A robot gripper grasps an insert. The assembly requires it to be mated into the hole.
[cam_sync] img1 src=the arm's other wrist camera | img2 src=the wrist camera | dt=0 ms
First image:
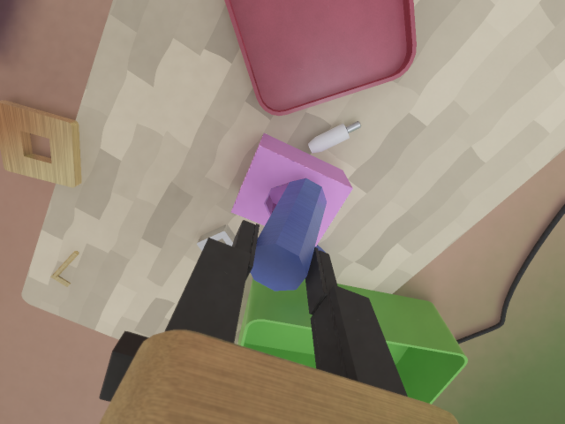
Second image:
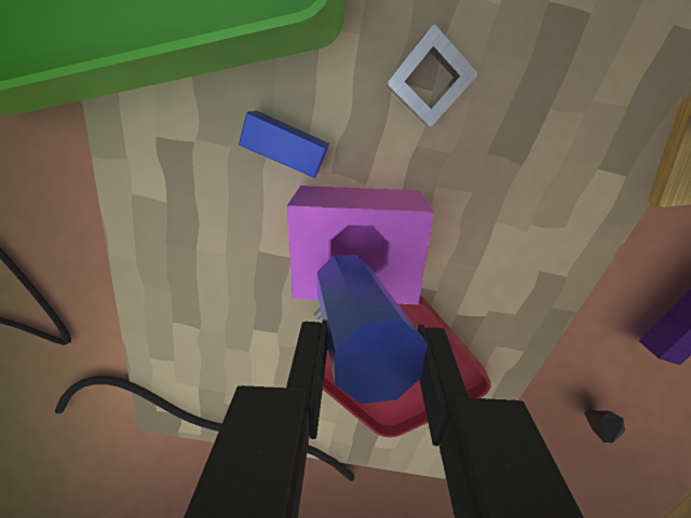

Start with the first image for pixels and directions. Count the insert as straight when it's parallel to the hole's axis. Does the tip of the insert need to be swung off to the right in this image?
No.
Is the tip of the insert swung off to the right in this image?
Yes.
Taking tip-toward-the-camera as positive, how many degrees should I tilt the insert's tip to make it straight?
-3 degrees
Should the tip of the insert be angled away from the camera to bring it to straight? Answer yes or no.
yes
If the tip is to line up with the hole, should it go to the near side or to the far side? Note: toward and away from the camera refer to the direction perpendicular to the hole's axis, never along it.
far side
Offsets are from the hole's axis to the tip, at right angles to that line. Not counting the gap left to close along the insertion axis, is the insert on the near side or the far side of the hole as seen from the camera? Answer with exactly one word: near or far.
near
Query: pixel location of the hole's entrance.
(287, 204)
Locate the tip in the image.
(304, 198)
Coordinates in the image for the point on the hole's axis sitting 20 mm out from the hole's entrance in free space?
(287, 218)
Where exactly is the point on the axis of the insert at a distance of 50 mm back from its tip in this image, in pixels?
(285, 244)
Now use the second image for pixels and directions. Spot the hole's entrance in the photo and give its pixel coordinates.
(359, 253)
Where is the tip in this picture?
(344, 281)
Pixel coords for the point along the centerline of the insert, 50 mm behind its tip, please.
(366, 331)
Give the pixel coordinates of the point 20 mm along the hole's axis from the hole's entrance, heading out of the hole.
(359, 272)
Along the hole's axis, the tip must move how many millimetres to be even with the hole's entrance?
8.1 mm
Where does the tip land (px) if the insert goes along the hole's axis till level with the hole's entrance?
(345, 273)
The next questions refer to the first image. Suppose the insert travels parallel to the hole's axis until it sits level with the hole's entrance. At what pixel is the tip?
(303, 193)
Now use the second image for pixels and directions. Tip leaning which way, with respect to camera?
Away from the camera.
